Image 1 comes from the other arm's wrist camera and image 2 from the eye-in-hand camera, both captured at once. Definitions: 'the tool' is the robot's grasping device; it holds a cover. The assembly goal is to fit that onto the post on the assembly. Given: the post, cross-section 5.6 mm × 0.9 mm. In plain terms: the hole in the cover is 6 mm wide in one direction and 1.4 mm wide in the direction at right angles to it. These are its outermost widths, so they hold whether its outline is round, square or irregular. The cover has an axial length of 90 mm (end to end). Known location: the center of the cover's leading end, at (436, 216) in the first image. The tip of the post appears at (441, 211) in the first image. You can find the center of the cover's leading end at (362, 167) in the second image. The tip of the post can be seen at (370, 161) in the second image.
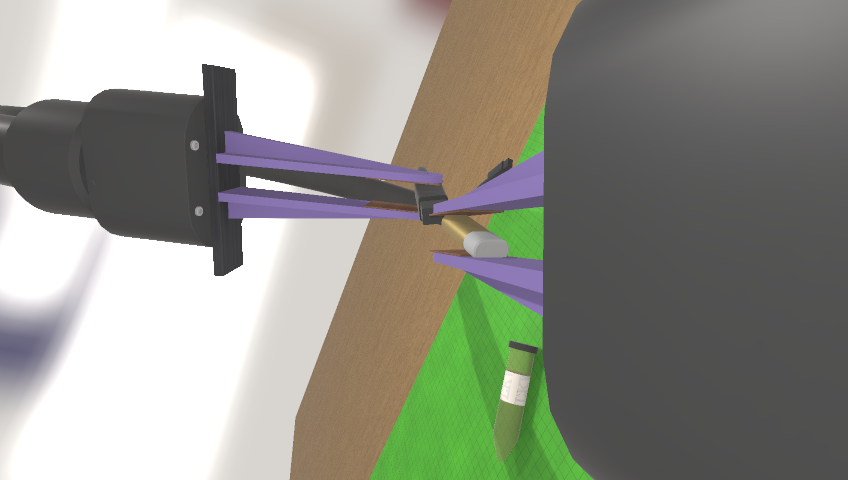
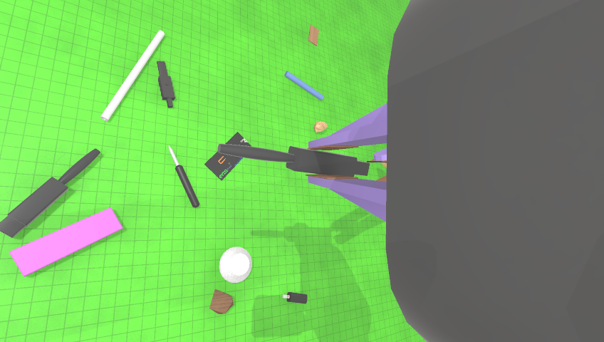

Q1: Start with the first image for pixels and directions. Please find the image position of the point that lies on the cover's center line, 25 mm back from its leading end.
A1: (431, 199)

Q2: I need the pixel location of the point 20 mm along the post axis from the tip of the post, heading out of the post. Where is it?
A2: (429, 202)

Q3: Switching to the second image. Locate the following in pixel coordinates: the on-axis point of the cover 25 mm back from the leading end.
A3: (330, 163)

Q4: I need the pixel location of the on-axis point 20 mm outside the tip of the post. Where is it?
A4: (348, 161)

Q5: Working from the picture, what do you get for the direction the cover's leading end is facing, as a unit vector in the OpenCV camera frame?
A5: [0.85, 0.10, 0.51]

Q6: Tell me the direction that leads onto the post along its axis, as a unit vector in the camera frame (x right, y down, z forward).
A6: [0.77, -0.01, 0.64]

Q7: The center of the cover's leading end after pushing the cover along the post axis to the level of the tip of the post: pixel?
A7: (370, 167)

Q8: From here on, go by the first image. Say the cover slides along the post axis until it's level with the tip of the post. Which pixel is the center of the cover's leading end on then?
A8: (440, 220)

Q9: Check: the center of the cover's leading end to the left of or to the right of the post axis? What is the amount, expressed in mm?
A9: 0 mm

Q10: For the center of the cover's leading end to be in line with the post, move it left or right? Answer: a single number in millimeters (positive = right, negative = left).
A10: 0

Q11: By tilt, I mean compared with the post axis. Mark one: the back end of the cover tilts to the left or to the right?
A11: right

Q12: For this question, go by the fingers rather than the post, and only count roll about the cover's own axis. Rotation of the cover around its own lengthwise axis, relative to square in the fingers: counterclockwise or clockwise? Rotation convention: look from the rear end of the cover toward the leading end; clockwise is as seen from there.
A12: clockwise

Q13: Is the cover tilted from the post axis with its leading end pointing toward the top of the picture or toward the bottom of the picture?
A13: down

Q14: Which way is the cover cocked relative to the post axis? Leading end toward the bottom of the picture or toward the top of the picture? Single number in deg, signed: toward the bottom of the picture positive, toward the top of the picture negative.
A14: 6

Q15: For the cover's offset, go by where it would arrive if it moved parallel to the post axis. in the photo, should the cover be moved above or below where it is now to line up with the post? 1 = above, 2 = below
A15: 1

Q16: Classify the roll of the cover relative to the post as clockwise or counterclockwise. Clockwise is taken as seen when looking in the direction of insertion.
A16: clockwise

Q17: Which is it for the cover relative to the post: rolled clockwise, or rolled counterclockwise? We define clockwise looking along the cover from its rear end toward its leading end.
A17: clockwise

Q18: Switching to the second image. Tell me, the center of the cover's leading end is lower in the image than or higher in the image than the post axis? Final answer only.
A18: lower

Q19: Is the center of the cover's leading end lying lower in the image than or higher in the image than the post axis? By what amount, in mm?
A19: lower, 4 mm
